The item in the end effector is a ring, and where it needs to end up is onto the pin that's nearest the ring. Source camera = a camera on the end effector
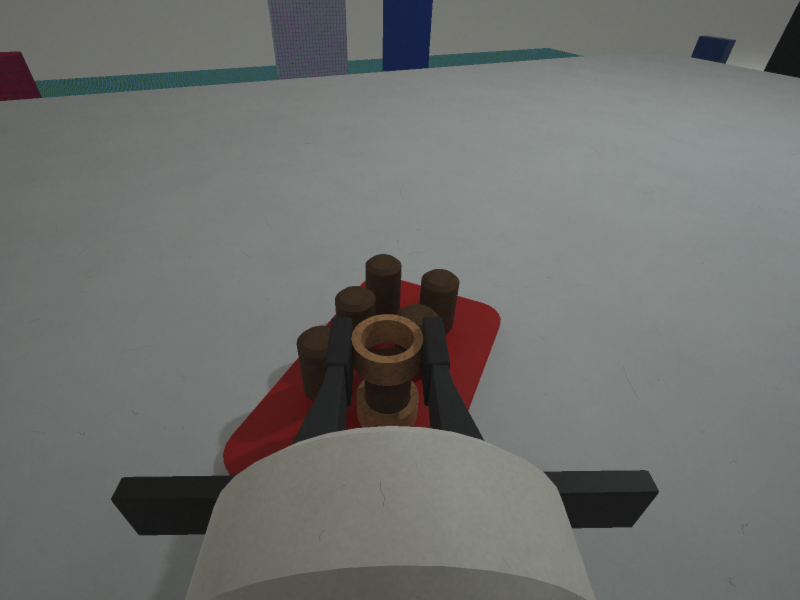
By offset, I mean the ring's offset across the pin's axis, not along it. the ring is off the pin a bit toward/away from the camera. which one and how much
toward, 1.4 mm
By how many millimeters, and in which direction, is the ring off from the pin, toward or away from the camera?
1.4 mm toward the camera
